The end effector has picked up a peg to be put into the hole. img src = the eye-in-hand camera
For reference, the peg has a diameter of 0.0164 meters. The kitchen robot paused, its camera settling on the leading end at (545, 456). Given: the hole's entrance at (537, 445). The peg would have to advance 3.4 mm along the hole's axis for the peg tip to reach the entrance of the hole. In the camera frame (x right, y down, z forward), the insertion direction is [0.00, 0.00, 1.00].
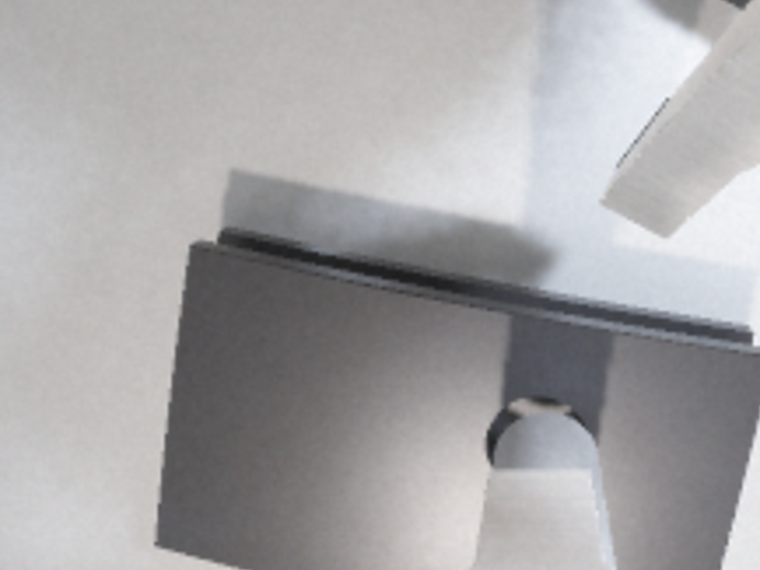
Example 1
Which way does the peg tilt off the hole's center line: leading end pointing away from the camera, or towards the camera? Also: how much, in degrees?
0°

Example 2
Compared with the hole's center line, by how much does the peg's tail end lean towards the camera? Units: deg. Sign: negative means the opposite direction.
0
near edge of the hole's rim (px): (537, 396)
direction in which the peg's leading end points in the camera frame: [0.00, 0.00, 1.00]
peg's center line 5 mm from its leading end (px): (546, 467)

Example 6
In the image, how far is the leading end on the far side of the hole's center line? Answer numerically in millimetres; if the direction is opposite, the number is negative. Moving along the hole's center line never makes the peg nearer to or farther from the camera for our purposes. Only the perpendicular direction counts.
0.7
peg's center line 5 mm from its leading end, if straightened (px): (546, 467)
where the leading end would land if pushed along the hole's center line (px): (545, 449)
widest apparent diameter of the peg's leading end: 78 px
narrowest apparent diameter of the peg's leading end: 71 px
